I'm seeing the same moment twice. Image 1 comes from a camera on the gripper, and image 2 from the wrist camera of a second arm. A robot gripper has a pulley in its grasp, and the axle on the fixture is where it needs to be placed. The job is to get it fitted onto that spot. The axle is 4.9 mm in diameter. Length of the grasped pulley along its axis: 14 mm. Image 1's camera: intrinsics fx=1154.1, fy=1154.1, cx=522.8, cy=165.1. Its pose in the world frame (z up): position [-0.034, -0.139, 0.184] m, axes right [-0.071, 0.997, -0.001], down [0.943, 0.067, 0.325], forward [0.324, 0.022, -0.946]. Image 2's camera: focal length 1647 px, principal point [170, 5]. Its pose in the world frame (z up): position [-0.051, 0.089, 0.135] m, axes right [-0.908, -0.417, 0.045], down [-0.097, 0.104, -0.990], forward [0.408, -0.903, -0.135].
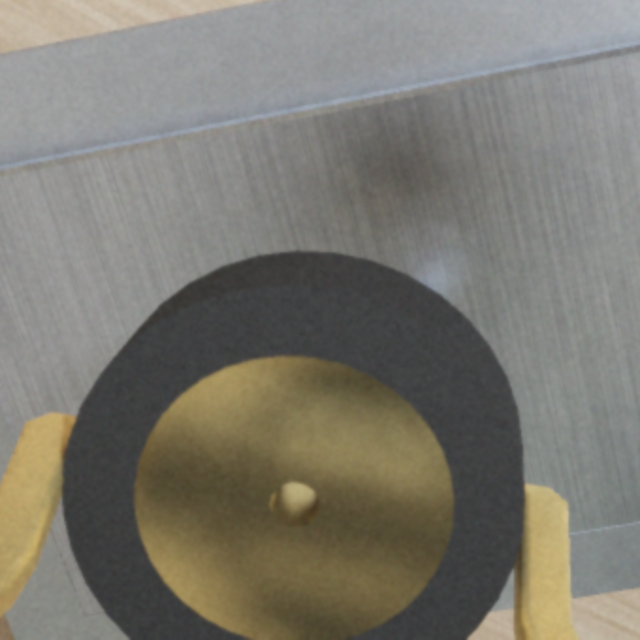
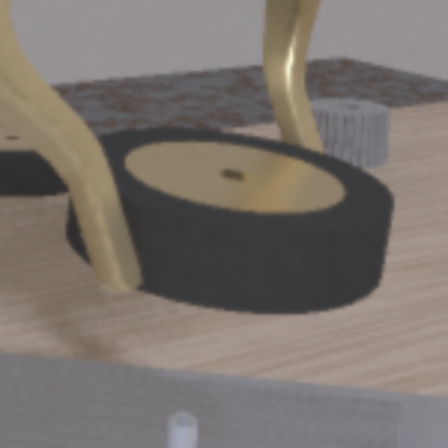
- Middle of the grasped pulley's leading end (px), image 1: [313, 449]
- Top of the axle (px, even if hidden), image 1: [412, 367]
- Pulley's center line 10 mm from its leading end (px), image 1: [300, 488]
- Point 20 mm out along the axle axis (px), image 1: [398, 441]
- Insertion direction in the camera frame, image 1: [0.00, -0.32, 0.95]
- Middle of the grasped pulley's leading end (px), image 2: [222, 253]
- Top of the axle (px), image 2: [182, 414]
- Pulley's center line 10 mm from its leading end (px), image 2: [231, 197]
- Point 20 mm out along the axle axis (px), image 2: [188, 297]
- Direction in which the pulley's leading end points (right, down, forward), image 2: [-0.13, 0.97, 0.19]
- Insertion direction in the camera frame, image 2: [-0.05, 0.99, 0.13]
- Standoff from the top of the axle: 25 mm
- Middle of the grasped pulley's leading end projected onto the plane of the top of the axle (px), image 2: [215, 396]
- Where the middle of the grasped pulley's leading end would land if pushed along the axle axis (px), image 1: [342, 354]
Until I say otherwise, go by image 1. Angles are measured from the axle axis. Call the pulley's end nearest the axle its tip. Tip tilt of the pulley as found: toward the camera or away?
As found, the tip is tilted 6° away from the camera.
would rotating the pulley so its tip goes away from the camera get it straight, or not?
no
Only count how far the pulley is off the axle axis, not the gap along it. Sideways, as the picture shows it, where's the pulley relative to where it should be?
Too far left
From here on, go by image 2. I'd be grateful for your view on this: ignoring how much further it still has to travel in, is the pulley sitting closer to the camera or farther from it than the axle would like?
farther
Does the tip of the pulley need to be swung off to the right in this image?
Yes.
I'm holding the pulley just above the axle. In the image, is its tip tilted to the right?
No
